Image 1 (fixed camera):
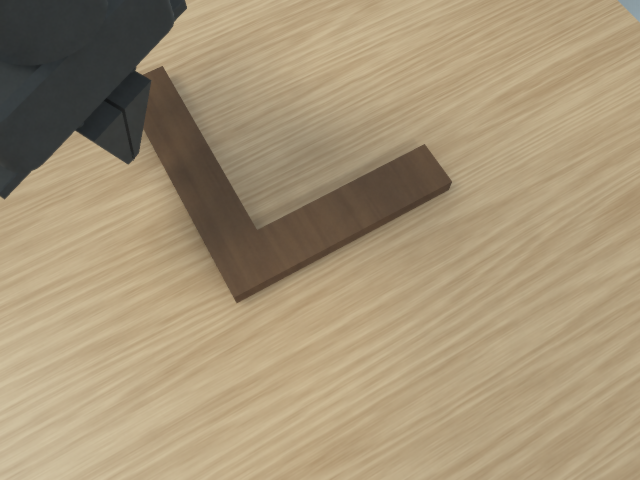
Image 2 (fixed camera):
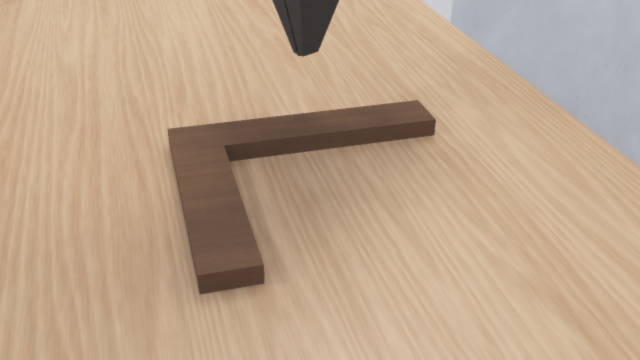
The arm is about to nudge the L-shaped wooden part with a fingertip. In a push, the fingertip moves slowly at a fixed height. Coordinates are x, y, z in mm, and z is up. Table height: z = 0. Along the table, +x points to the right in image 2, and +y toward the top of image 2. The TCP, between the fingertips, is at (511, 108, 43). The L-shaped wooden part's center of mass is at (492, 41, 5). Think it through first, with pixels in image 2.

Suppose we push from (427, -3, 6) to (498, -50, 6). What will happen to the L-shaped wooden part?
Center of mass: (270, 161)
Path: (135, 201) to (270, 259)
Looking along the push, its line passes 73 mm right of the center of mass.
Pushing on the right turns it counterclockwise.
Answer: It slides, and turns counterclockwise by about 20° (seen from above).
